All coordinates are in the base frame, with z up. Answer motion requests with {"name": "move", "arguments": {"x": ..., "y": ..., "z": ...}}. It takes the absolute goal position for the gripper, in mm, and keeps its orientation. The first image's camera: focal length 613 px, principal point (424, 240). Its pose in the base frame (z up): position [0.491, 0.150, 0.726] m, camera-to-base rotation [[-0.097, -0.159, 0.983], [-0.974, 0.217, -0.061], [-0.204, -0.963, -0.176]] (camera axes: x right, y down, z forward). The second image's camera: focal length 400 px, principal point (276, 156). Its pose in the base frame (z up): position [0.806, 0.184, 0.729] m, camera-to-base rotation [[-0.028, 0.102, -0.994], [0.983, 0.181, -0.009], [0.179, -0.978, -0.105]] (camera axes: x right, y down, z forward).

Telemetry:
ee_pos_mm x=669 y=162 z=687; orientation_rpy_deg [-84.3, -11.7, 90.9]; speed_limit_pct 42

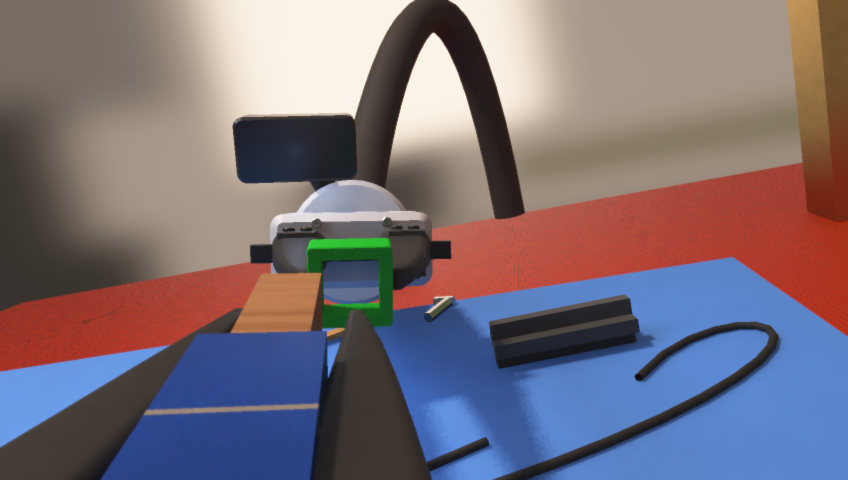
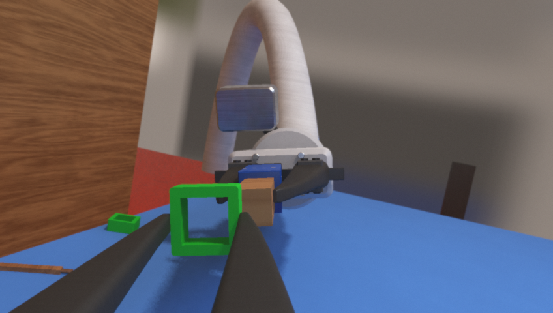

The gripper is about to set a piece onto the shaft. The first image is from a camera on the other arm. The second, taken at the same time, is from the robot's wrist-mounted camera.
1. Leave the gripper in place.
{"name": "move", "arguments": {"x": 669, "y": 162, "z": 687}}
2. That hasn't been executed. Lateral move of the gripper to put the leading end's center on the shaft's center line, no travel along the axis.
{"name": "move", "arguments": {"x": 669, "y": 177, "z": 691}}
